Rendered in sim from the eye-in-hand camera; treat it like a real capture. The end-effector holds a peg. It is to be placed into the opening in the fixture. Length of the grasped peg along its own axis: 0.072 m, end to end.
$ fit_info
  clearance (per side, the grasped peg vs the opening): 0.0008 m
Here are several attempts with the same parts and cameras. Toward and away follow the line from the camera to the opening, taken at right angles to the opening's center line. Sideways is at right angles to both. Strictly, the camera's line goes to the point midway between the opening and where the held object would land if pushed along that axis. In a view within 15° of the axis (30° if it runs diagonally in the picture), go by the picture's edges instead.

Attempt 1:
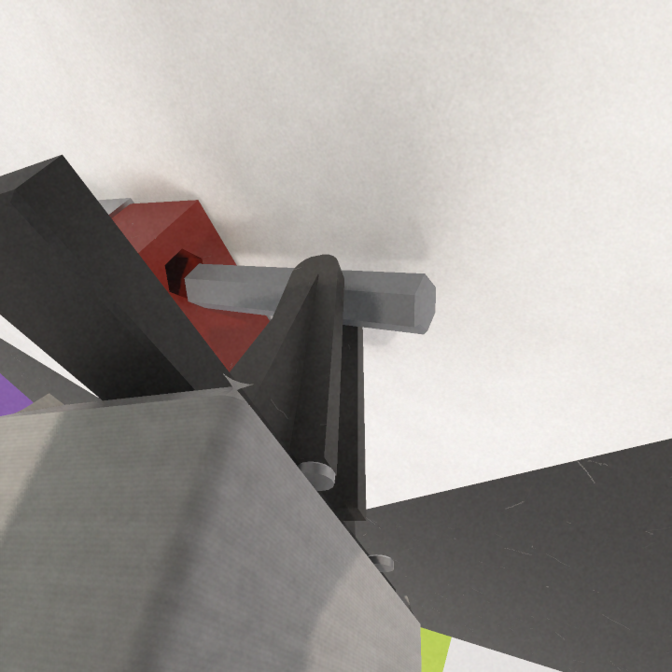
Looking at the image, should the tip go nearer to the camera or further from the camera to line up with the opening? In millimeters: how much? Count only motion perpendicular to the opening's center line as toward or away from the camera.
4 mm nearer
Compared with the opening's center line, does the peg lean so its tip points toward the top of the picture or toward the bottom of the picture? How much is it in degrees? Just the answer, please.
1 degree down
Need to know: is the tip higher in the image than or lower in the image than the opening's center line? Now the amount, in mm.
3 mm lower
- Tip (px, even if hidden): x=200, y=286
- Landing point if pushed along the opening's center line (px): x=195, y=285

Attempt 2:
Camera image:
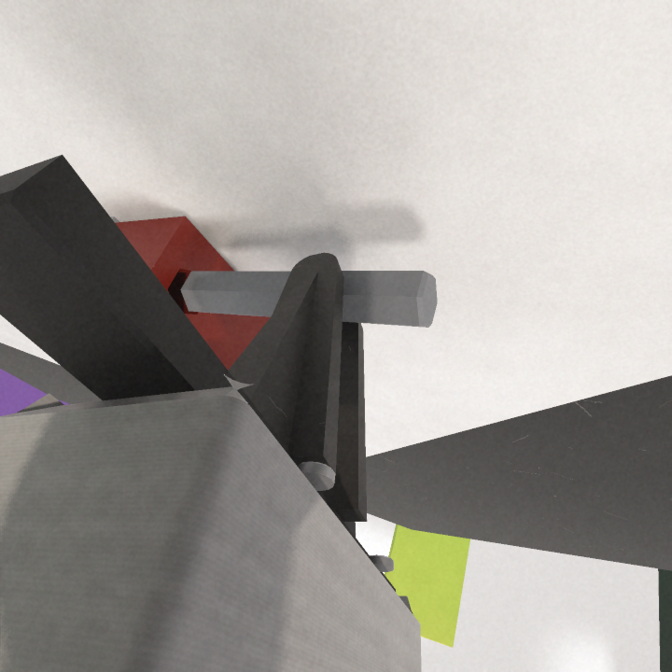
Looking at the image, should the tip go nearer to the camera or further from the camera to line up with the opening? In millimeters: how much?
0 mm
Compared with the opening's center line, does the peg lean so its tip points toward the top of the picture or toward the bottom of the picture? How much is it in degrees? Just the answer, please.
0 degrees
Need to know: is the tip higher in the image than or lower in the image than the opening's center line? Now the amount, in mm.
0 mm
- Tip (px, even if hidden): x=196, y=292
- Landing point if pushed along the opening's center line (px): x=188, y=292

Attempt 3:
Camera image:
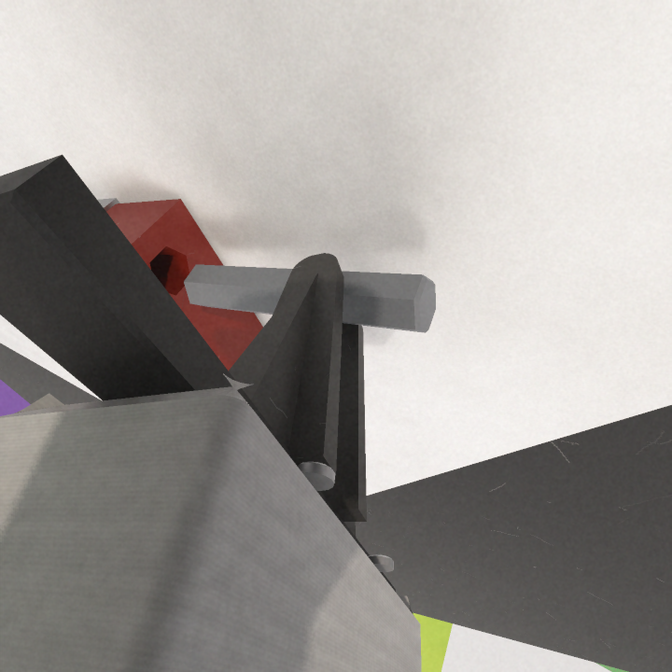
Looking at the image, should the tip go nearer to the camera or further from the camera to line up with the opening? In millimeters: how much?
3 mm nearer
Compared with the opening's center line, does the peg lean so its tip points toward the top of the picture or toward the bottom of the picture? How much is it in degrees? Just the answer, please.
0 degrees
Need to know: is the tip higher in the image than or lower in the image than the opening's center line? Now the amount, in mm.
4 mm lower
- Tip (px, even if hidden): x=200, y=286
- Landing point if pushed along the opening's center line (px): x=178, y=284

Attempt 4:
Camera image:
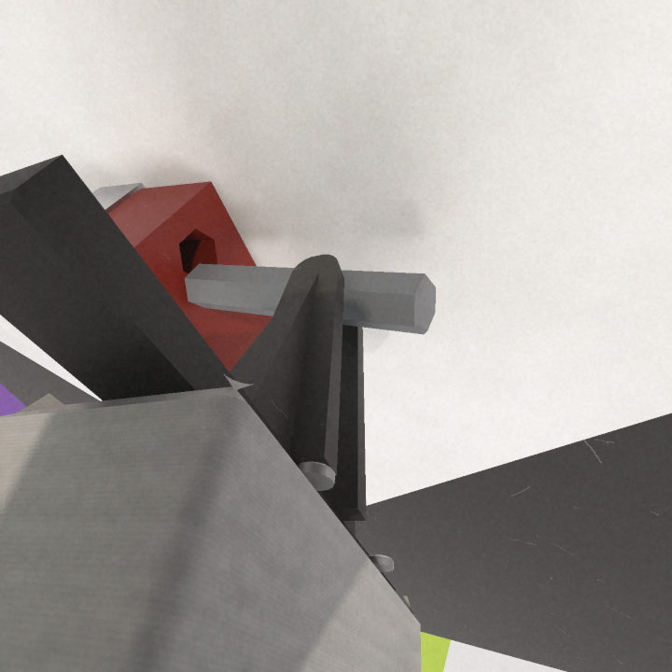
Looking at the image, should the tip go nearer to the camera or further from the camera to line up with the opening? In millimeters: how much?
0 mm
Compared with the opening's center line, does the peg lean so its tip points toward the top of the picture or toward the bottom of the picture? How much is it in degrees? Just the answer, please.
0 degrees
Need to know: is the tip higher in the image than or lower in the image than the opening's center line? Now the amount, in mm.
9 mm lower
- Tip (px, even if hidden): x=200, y=286
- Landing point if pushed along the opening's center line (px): x=199, y=285

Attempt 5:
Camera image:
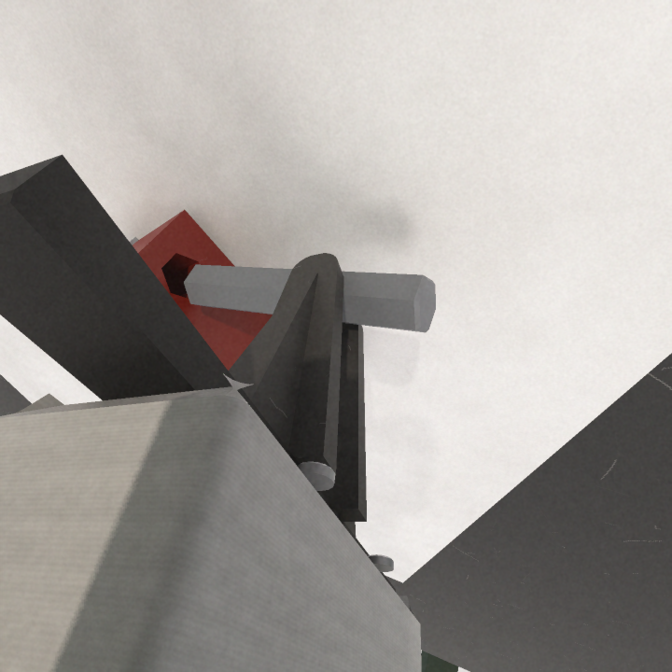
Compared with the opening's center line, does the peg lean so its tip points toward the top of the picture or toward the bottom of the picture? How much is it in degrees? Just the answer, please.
18 degrees up
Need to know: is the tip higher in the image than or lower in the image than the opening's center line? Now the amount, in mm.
4 mm lower
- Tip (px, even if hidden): x=200, y=286
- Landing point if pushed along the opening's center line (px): x=189, y=290

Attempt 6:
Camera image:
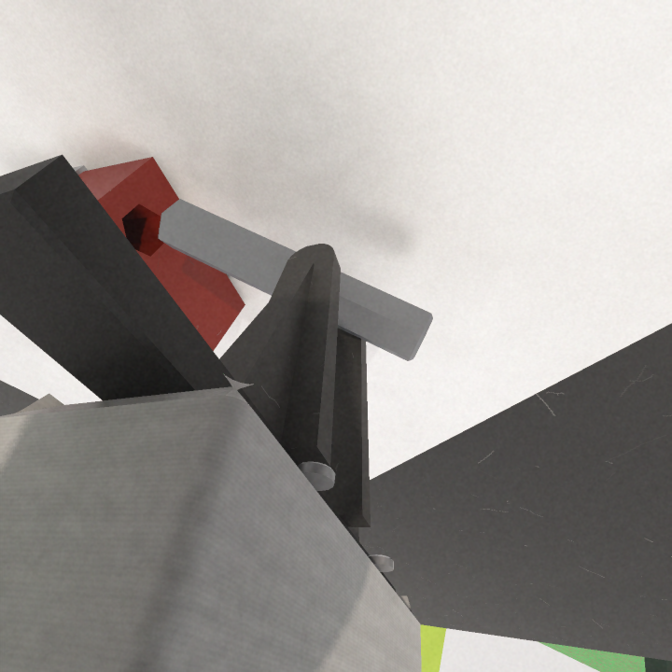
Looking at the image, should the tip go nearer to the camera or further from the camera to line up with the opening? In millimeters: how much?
6 mm further
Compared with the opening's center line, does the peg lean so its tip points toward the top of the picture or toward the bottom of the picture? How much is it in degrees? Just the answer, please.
26 degrees up
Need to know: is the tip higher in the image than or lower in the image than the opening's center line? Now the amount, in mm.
1 mm higher
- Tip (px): x=173, y=222
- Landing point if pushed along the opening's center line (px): x=126, y=227

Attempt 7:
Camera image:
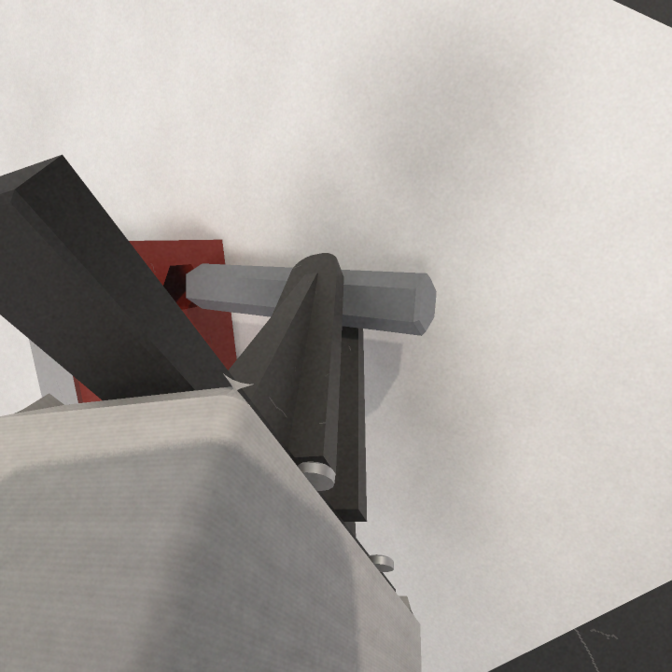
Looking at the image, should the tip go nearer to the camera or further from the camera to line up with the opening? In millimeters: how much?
3 mm nearer
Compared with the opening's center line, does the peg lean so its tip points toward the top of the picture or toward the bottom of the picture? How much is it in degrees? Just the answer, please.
4 degrees up
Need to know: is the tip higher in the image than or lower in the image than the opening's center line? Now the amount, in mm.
0 mm
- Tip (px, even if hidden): x=200, y=286
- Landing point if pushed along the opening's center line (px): x=190, y=286

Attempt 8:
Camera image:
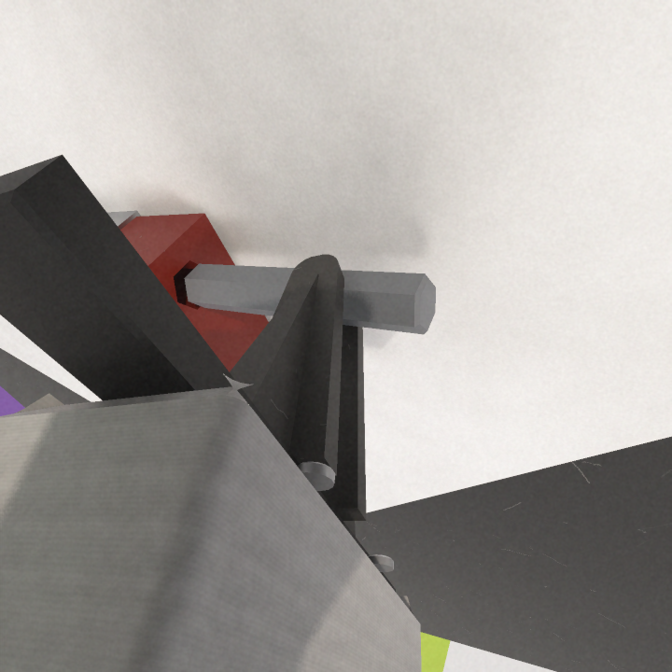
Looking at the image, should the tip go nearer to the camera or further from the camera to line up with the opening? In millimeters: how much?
0 mm
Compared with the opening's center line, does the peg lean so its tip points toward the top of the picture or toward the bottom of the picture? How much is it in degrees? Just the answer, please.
0 degrees
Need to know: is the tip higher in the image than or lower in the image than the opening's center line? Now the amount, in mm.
0 mm
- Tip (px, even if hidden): x=200, y=286
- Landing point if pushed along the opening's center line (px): x=193, y=285
